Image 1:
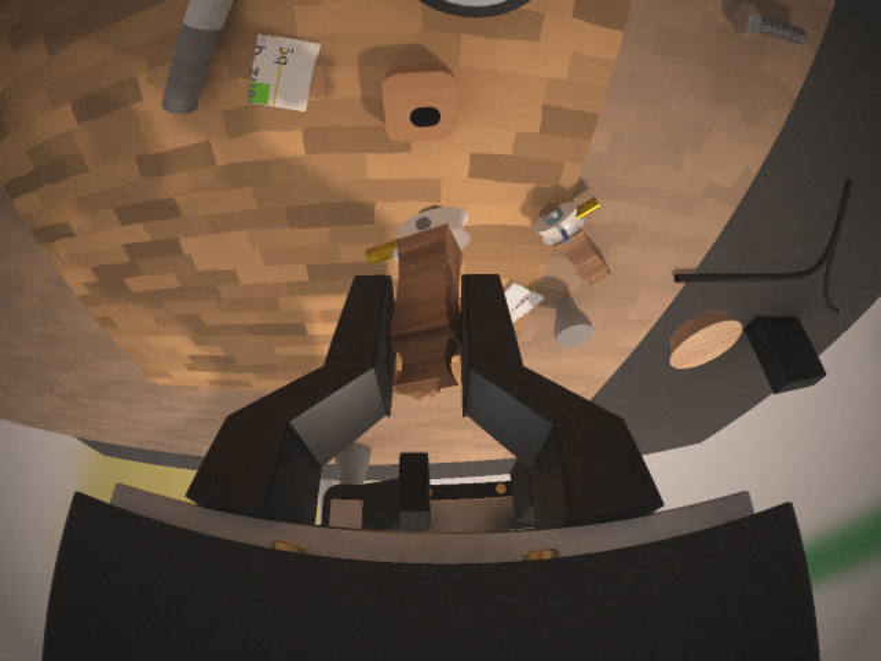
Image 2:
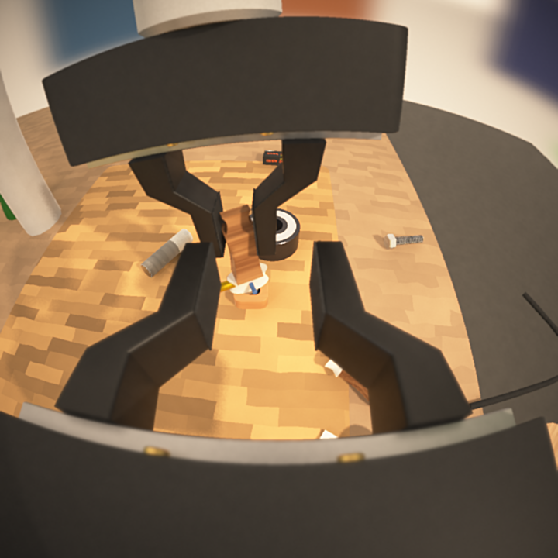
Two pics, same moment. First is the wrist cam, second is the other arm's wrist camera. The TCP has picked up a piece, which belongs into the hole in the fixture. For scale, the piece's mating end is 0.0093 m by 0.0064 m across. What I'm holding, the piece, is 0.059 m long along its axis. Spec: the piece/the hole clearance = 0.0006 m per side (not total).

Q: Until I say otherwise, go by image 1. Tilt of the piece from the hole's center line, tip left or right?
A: Right
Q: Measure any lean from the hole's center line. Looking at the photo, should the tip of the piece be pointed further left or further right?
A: It should be pointed further left.
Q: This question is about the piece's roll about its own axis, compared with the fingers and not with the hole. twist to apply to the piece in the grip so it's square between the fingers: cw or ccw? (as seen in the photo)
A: cw
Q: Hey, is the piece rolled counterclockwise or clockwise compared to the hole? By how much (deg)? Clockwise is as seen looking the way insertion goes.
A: 21° counterclockwise
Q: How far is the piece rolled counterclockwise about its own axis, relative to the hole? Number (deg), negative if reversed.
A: 21
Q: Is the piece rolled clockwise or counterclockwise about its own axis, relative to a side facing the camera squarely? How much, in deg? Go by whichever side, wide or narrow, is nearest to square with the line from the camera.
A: 25° counterclockwise
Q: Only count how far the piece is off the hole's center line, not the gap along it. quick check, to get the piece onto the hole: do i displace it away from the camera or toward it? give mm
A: toward the camera, 20.7 mm
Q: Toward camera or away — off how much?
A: 20.7 mm away from the camera.
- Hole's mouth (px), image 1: [425, 117]
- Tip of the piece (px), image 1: [431, 214]
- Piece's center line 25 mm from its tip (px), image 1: [429, 270]
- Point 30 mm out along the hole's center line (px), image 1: [429, 156]
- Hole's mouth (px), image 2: [253, 290]
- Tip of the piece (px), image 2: [250, 289]
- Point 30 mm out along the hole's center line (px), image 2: [251, 262]
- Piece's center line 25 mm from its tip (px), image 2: [244, 261]
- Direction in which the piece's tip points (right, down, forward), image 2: [0.06, 0.60, 0.80]
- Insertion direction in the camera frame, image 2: [-0.02, 0.60, 0.80]
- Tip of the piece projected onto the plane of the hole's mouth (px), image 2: [252, 315]
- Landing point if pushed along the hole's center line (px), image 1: [427, 167]
